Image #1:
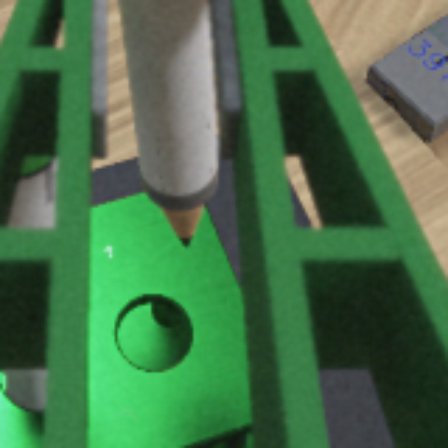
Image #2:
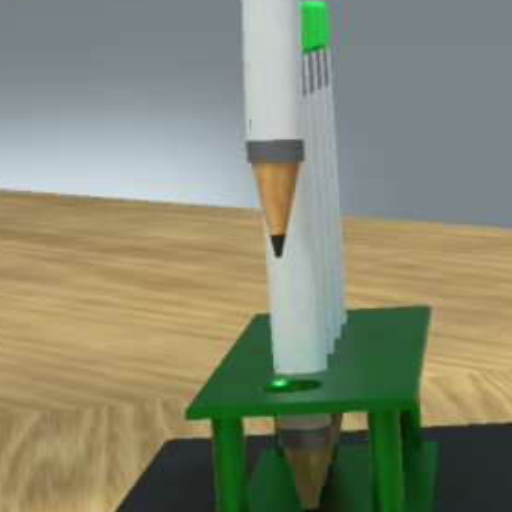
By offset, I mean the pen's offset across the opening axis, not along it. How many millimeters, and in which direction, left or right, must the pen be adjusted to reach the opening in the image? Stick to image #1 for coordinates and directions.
3 mm, left
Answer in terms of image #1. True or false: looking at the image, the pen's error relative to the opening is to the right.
True
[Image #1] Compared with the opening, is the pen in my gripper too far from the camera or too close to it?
It's too far from the camera.
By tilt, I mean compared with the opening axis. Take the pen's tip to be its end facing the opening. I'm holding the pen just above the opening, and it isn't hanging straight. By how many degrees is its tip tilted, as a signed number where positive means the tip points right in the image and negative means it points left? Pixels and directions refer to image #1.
5°
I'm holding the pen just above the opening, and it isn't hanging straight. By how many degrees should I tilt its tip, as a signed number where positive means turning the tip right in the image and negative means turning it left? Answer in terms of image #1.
-5°
